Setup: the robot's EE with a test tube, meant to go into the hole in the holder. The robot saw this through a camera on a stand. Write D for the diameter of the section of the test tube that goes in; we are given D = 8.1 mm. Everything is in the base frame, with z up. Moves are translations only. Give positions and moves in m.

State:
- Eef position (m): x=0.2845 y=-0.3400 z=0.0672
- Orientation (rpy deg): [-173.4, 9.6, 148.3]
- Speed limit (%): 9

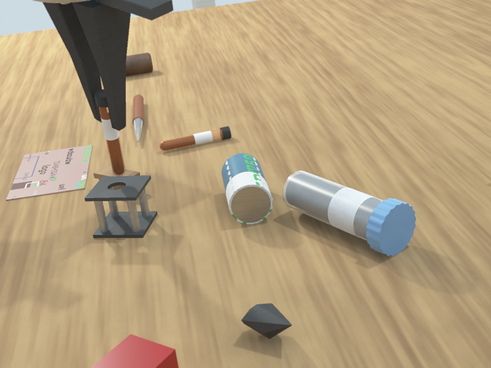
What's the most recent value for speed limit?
9%
